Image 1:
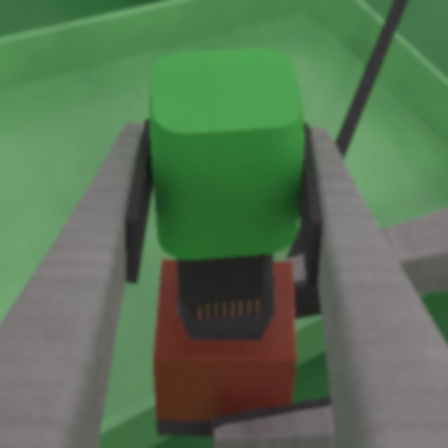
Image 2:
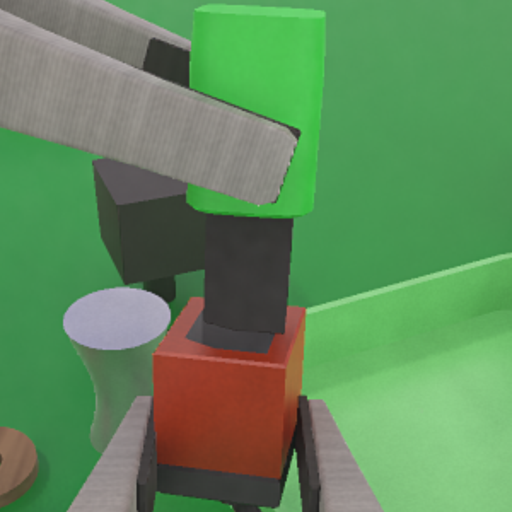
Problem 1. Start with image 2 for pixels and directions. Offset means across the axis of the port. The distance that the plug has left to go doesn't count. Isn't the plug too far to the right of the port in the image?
Yes
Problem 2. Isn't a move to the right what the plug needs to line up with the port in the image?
No
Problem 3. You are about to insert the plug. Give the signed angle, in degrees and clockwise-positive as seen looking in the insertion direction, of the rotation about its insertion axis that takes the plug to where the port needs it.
+6°
